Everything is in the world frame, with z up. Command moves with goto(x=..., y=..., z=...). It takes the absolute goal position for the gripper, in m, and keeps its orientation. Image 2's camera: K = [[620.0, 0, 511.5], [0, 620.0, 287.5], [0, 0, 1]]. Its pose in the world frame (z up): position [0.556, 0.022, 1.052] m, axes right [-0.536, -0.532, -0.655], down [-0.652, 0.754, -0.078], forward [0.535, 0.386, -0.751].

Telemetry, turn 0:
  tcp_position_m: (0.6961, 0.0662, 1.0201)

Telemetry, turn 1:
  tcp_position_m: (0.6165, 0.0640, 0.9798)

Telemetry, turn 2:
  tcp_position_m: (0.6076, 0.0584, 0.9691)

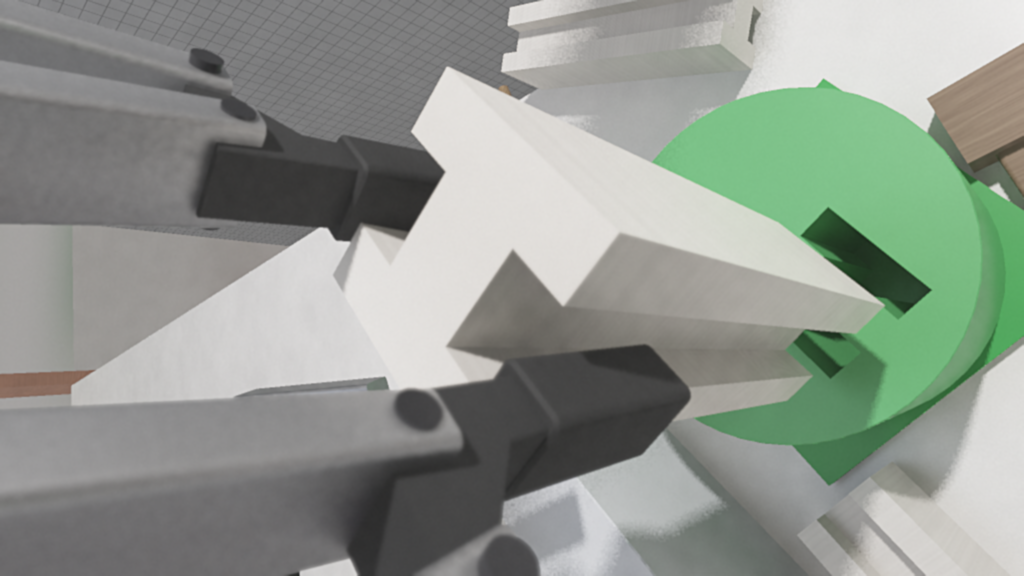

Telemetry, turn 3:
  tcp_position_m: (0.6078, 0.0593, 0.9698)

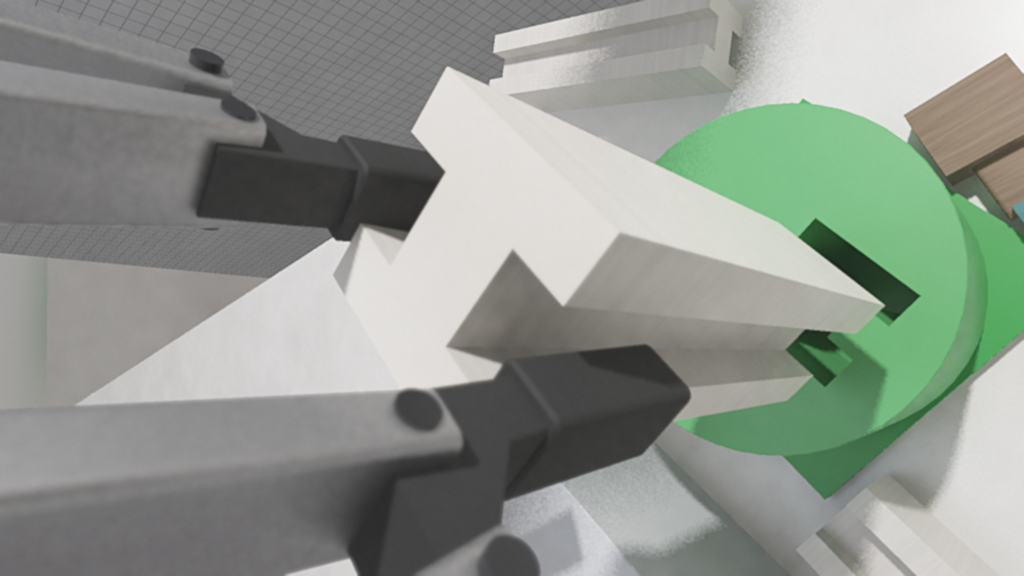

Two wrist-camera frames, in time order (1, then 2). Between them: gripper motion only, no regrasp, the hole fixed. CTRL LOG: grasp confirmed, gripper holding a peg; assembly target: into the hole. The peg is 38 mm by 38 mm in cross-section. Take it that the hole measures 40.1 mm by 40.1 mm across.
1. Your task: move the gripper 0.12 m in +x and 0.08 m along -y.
goto(x=0.7278, y=-0.0207, z=0.9698)
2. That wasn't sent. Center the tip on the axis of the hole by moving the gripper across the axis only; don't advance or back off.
goto(x=0.6084, y=0.0539, z=0.9698)
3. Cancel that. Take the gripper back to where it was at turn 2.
goto(x=0.6076, y=0.0584, z=0.9691)
